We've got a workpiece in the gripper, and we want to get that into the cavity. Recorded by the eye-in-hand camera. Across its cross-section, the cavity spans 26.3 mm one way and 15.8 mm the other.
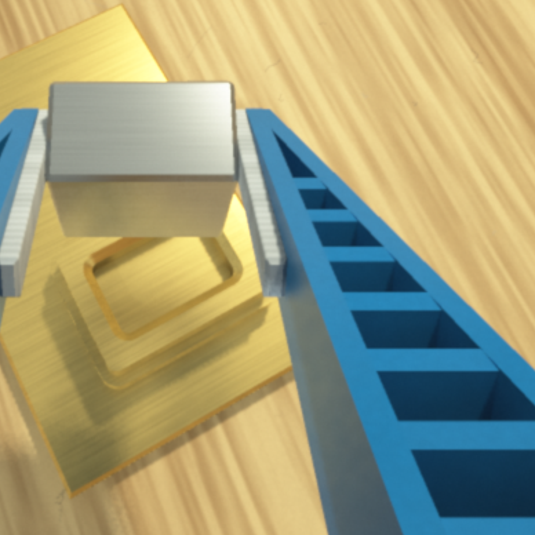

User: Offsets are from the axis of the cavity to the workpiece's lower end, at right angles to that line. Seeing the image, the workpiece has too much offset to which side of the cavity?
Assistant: The left

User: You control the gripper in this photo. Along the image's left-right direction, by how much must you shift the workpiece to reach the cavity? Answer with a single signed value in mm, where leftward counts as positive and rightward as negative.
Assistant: -4.2 mm

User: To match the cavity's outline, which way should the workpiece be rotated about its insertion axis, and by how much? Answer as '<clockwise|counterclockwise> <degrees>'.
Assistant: counterclockwise 28

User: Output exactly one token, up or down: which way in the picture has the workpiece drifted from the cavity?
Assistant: up

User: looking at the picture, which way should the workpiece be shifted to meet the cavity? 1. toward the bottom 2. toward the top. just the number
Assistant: 1
